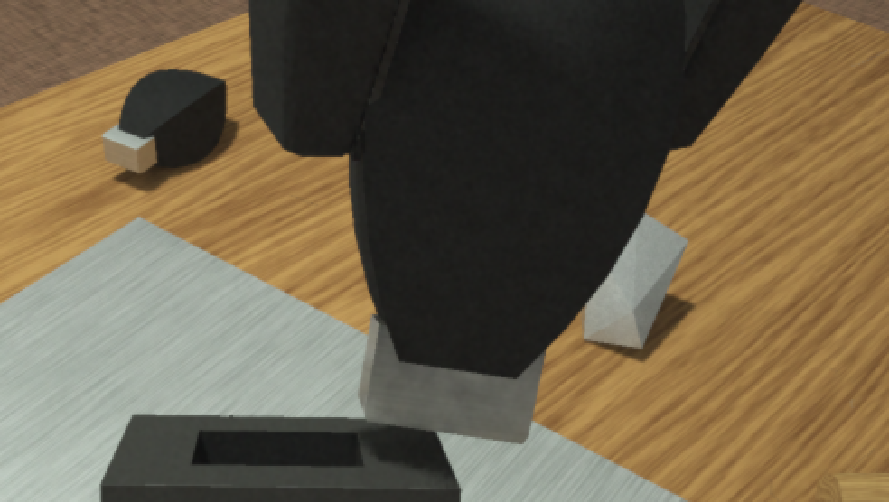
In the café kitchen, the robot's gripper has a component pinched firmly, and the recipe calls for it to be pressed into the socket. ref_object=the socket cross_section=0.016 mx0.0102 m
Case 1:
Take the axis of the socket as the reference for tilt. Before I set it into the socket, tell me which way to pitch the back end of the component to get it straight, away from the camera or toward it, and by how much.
Toward the camera by 6.7°
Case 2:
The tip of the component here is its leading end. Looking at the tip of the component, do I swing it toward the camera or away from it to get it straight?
Away
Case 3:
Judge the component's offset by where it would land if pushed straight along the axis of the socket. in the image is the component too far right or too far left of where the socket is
too far right
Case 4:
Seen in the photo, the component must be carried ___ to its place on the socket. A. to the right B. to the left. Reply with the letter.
B
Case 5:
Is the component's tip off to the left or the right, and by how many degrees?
The left, 7.2°
